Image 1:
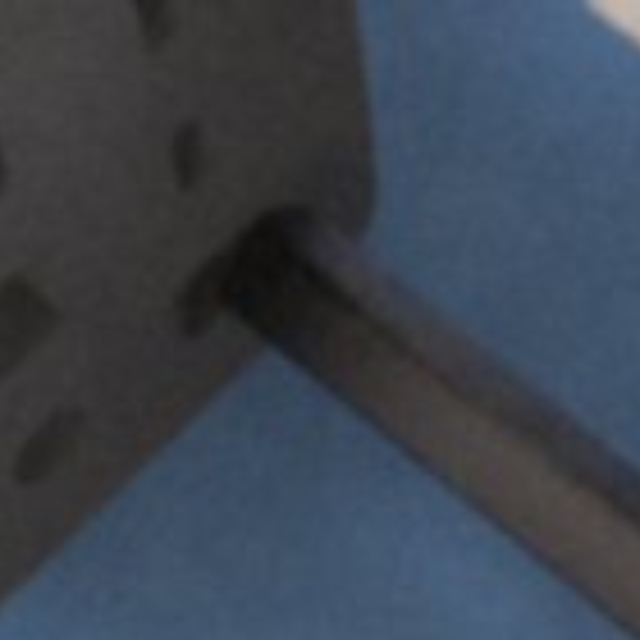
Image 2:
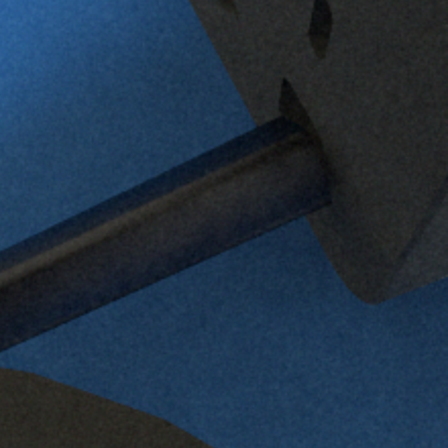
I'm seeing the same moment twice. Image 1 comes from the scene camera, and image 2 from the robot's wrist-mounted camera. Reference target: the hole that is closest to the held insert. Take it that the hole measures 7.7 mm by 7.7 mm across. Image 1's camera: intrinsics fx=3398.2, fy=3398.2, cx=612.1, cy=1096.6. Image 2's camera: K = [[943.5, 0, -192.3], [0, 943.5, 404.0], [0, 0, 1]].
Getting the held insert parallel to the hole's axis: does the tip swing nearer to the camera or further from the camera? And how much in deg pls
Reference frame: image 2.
Nearer, 1°

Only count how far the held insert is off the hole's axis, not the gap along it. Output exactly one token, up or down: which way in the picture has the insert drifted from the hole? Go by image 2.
down

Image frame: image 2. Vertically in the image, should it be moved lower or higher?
Higher

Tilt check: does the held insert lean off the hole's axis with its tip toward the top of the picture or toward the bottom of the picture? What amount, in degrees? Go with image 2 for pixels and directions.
Up, 1°

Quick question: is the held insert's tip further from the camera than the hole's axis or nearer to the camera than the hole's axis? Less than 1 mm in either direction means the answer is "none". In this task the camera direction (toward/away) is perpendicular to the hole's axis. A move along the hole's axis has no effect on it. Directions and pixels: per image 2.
Nearer

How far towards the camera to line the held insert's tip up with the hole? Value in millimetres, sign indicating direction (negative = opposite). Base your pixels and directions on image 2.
-2.3
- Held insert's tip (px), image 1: [261, 253]
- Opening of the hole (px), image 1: [217, 284]
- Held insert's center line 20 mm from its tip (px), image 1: [480, 428]
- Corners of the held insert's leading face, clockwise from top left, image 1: [251, 216], [312, 200], [271, 289], [210, 306]
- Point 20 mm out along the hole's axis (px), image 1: [431, 464]
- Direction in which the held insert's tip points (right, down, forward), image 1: [-0.75, -0.63, 0.18]
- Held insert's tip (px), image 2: [305, 159]
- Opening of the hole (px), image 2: [300, 127]
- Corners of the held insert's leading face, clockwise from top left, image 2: [277, 112], [310, 131], [334, 208], [300, 184]
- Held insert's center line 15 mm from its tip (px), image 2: [136, 238]
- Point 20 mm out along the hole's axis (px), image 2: [81, 228]
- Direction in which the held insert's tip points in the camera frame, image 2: [0.87, -0.40, -0.29]
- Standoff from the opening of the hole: 1.1 mm
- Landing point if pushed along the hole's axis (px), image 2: [319, 153]
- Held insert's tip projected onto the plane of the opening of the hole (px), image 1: [249, 243]
